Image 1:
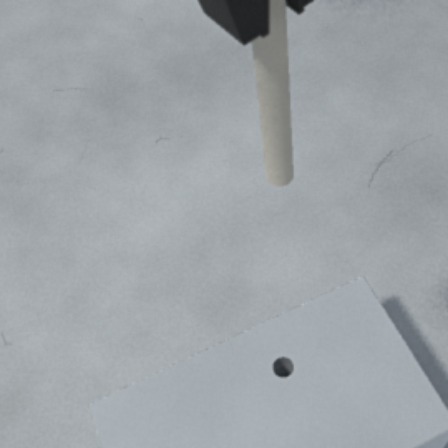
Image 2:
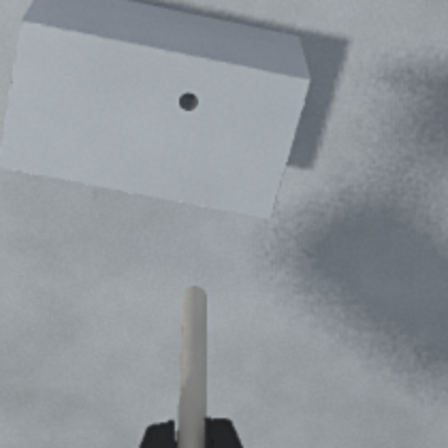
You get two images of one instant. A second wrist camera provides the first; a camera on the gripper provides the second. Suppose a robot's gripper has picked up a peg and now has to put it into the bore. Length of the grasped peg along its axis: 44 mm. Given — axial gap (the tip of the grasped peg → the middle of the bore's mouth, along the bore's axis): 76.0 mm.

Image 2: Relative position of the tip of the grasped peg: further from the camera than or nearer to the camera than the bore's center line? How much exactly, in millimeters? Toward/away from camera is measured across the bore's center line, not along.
Further, 0.1 mm
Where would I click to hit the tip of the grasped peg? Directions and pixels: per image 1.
(279, 176)
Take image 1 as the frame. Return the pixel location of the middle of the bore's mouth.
(283, 367)
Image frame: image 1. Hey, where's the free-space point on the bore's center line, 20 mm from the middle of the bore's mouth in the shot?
(279, 335)
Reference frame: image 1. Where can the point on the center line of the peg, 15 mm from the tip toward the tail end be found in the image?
(274, 107)
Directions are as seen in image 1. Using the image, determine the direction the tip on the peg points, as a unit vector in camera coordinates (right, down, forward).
[0.06, 0.55, 0.83]
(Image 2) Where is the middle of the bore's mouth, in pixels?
(188, 101)
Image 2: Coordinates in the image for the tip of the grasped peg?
(194, 294)
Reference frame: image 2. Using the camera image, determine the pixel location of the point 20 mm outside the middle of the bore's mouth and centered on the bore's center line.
(186, 139)
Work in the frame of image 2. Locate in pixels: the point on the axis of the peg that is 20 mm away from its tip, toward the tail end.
(193, 379)
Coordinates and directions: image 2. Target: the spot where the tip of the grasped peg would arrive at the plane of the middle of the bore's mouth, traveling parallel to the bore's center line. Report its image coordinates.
(198, 102)
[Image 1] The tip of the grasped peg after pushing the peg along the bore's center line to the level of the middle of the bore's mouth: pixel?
(292, 361)
